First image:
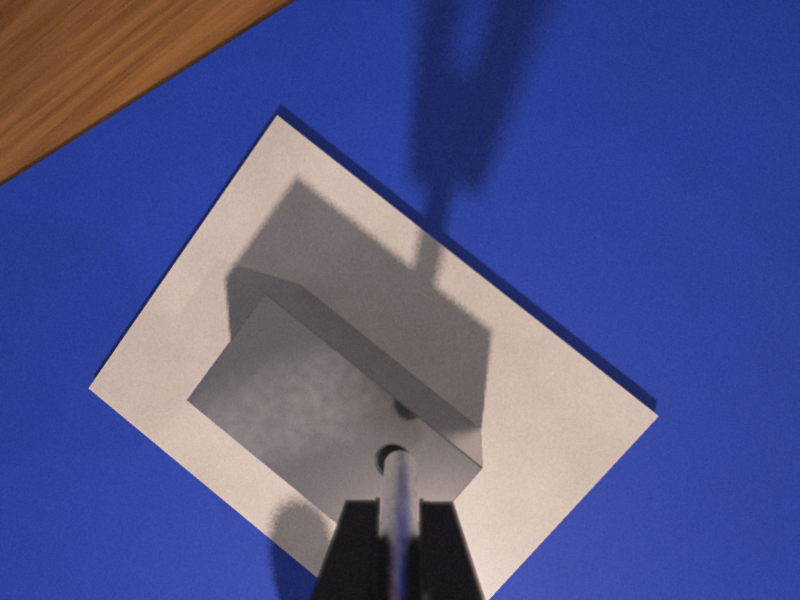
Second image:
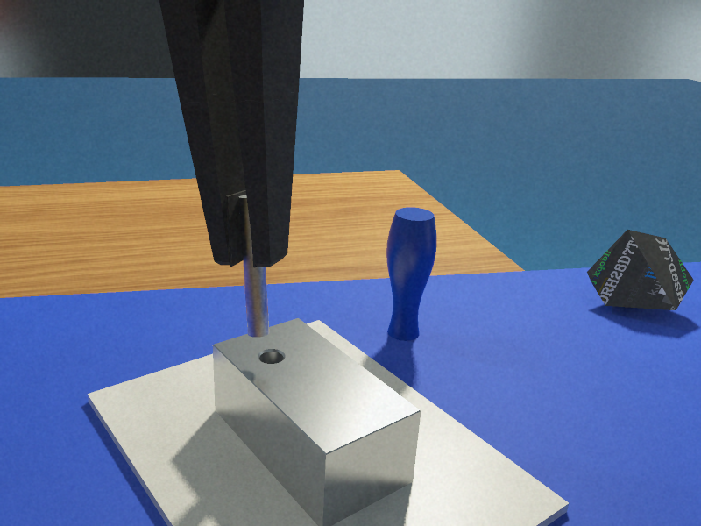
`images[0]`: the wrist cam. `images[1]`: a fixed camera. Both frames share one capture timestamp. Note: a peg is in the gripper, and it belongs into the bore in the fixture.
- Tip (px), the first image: [400, 464]
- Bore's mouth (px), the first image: [392, 461]
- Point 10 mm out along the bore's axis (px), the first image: [386, 477]
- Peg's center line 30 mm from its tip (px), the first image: [398, 553]
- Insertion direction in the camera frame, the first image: [0.13, -0.10, 0.99]
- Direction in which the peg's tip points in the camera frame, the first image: [0.01, -0.26, 0.97]
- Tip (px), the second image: [258, 333]
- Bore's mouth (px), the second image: [271, 356]
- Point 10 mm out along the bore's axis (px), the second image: [271, 331]
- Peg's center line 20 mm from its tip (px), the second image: [255, 277]
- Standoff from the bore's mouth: 10.9 mm
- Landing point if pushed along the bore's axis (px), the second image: [258, 360]
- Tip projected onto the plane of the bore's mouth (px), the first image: [405, 447]

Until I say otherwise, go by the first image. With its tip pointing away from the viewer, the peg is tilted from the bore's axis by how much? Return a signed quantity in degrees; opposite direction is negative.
-6

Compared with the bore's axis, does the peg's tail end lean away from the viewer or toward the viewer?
Away

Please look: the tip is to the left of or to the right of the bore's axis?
Right

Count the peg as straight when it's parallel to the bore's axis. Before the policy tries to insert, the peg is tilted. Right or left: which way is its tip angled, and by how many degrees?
Left, 9 degrees

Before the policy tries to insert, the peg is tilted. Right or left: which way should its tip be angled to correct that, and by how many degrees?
Right, 9 degrees

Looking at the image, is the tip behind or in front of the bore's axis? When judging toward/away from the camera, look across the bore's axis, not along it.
In front

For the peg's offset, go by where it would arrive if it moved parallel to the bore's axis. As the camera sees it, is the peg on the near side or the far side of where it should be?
the near side

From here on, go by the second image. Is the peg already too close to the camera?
Yes

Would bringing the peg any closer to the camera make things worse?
Yes
